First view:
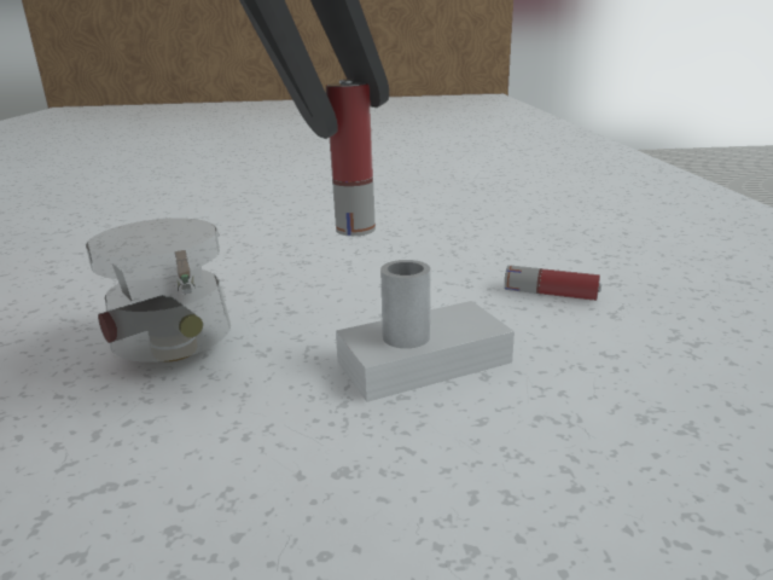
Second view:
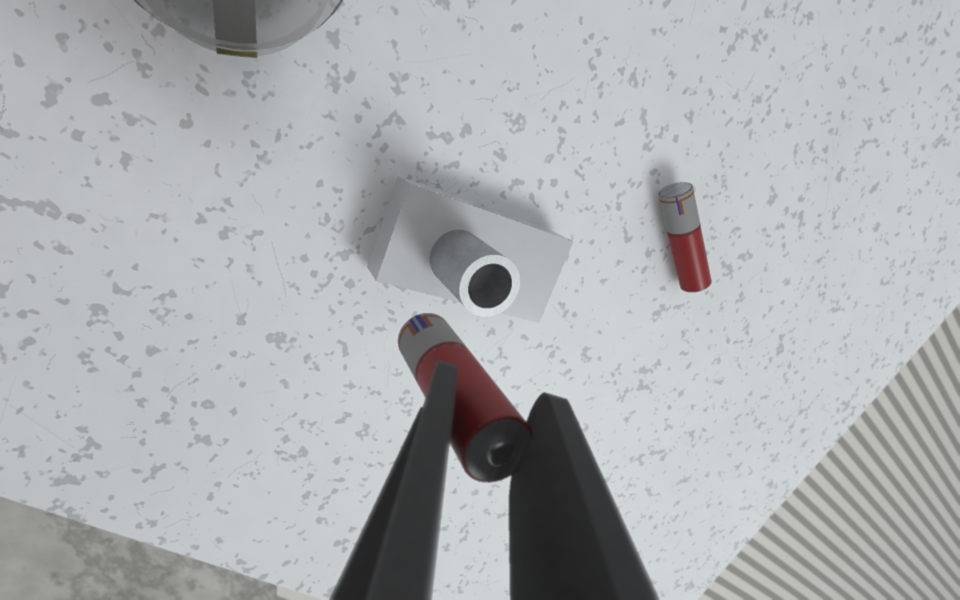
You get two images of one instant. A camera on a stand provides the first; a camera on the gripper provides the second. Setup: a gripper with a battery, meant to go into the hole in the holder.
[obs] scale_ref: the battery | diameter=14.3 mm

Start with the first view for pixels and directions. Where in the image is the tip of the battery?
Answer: (355, 230)
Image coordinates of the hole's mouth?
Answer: (405, 268)
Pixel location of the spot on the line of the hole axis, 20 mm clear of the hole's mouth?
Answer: (404, 221)
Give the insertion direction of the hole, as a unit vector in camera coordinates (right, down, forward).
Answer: [0.02, 0.92, 0.40]
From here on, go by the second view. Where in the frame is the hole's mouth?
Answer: (490, 286)
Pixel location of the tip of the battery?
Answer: (424, 337)
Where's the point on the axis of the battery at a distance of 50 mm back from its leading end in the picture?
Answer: (499, 451)
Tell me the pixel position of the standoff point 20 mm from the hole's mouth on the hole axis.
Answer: (517, 309)
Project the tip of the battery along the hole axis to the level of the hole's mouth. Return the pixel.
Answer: (401, 304)
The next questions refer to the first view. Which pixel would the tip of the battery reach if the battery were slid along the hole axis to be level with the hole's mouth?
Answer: (358, 291)
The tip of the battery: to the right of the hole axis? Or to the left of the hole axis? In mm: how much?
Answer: Left, 18.6 mm
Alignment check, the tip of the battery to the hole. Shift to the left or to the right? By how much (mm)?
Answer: Right, 18.6 mm
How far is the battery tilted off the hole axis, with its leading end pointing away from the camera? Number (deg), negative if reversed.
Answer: 0
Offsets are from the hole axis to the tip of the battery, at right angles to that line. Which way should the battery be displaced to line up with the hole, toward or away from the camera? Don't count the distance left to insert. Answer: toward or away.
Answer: away
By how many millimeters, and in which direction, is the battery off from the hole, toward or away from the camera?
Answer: 21.5 mm toward the camera
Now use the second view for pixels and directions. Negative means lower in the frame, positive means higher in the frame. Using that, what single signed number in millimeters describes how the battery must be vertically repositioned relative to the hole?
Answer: +1.8 mm
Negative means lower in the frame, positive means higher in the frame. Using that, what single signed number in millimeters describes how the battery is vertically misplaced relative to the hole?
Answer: -1.8 mm
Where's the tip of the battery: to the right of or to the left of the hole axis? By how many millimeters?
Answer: Left, 28.4 mm
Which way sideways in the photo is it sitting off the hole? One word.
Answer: left
